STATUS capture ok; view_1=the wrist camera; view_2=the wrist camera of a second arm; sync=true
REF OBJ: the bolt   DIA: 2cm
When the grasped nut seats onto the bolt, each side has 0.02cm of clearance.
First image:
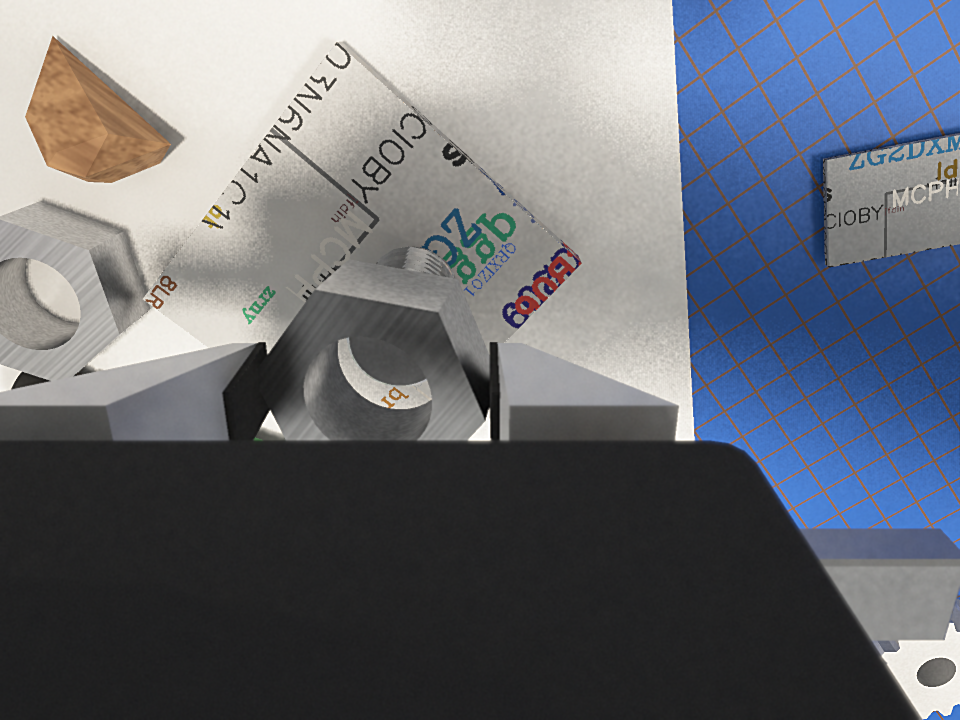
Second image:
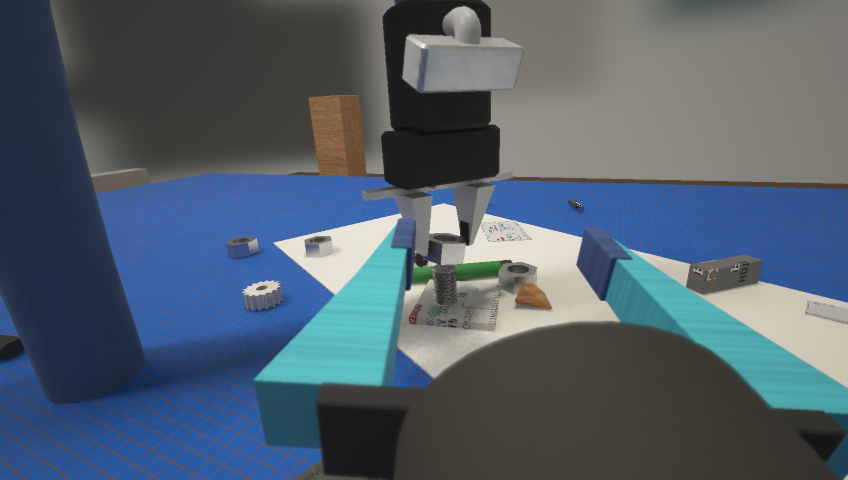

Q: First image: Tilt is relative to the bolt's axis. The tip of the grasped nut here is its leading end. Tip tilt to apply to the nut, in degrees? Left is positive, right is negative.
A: +8°

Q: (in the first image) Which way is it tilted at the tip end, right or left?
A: right
